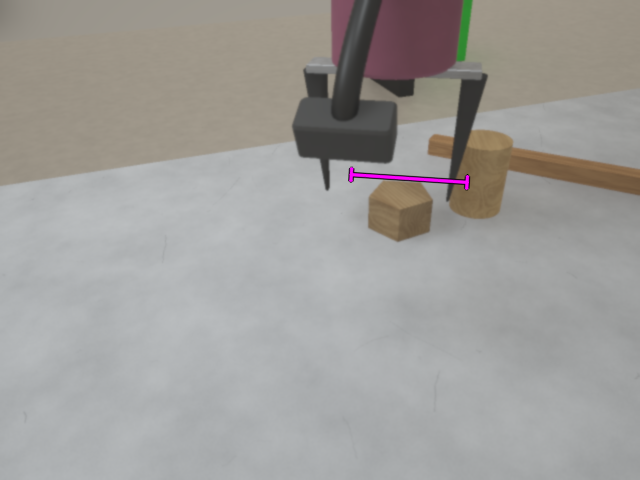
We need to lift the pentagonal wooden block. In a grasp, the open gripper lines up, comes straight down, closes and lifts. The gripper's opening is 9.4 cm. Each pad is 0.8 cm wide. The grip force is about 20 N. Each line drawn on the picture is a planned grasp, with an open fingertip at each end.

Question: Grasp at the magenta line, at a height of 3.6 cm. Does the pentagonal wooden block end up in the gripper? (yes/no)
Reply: no
